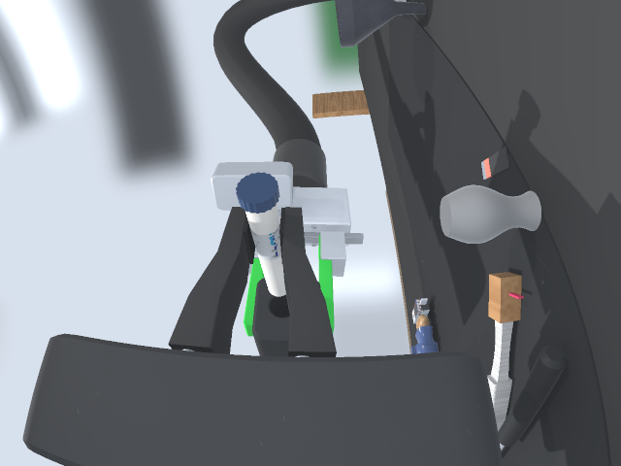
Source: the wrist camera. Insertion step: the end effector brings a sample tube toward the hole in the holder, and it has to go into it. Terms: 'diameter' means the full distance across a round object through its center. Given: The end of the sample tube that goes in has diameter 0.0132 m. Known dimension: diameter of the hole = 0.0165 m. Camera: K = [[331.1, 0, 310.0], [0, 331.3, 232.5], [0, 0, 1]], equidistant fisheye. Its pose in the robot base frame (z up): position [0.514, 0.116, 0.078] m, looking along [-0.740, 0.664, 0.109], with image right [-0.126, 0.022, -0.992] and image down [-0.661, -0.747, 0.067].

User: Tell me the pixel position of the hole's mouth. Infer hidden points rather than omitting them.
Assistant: (282, 305)

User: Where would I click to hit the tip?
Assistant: (279, 287)

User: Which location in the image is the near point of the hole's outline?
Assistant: (284, 316)

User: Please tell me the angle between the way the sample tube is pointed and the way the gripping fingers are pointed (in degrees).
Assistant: 83°

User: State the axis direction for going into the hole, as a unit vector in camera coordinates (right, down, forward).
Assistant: [-0.02, 0.66, 0.75]

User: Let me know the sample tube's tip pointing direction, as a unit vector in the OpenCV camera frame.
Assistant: [0.02, 0.57, 0.82]

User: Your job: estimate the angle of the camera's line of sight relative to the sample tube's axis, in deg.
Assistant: 26°

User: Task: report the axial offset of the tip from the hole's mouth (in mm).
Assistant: 11.7 mm

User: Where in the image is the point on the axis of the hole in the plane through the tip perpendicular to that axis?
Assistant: (281, 295)

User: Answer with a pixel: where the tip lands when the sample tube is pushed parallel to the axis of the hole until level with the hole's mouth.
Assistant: (280, 297)

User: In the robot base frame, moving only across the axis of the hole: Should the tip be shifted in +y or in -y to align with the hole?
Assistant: -y

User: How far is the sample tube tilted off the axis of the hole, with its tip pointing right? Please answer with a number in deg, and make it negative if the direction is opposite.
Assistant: 3

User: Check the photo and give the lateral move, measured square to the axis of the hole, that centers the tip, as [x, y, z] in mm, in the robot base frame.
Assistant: [-0.3, -5.6, -1.8]

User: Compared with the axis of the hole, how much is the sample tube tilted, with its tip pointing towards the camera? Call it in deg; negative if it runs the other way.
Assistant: -6

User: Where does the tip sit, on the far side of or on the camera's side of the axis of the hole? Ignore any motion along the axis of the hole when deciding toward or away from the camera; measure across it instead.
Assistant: far side
